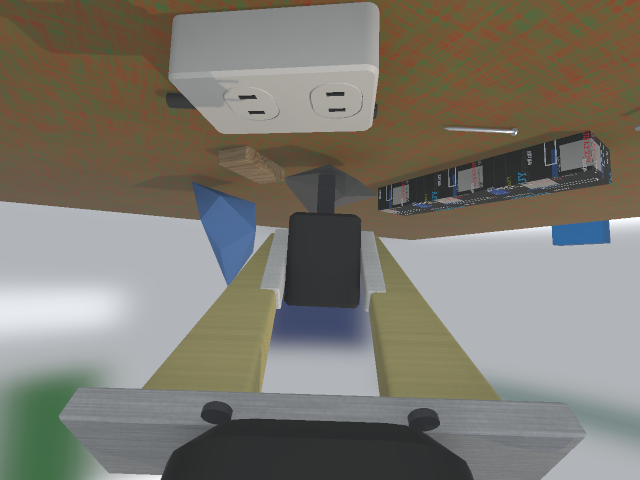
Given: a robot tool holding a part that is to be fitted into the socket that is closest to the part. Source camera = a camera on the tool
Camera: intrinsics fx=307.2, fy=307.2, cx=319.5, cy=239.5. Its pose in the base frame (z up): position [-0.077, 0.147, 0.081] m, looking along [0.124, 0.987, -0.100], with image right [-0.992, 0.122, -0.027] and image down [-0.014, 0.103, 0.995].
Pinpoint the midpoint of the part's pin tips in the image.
(326, 181)
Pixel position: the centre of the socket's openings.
(336, 102)
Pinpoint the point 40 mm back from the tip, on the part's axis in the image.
(322, 284)
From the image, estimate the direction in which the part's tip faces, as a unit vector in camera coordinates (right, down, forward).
[0.04, -0.98, 0.19]
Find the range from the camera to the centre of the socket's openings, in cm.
14.6 cm
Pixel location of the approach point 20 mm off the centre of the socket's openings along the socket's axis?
(335, 146)
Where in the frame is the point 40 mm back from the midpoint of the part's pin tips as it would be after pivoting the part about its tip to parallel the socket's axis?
(324, 284)
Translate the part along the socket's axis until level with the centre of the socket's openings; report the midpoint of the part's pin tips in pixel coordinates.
(329, 89)
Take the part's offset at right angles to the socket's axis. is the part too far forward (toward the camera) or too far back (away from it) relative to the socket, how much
too far forward, 9.6 mm
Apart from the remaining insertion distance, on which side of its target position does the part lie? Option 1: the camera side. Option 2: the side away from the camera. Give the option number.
1
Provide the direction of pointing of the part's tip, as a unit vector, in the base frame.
[-0.01, 0.10, -1.00]
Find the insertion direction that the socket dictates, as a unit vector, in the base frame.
[0.00, 0.00, -1.00]
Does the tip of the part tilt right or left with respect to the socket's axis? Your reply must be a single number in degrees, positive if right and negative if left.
1
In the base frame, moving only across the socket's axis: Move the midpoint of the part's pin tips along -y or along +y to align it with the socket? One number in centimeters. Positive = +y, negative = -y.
0.98
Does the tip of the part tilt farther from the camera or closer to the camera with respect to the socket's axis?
Farther
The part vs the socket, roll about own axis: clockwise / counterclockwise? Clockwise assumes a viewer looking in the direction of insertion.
Clockwise
